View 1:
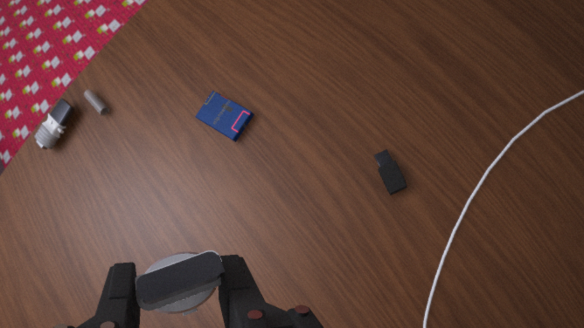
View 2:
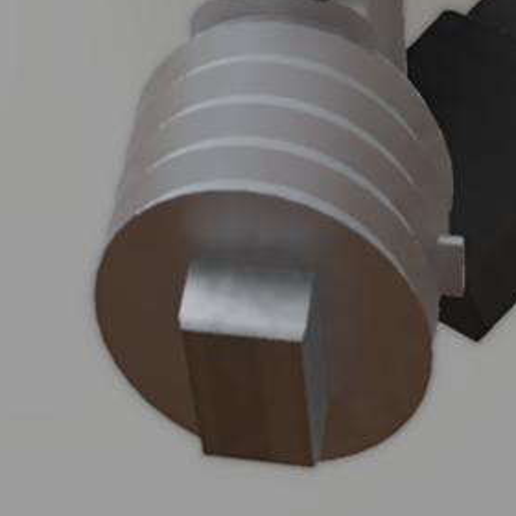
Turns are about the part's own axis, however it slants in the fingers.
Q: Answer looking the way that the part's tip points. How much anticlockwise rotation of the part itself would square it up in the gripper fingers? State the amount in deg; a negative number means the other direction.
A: -16

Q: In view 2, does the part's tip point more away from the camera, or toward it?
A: Toward

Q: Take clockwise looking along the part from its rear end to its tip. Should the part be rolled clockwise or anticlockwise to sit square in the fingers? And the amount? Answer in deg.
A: Clockwise, 16 degrees
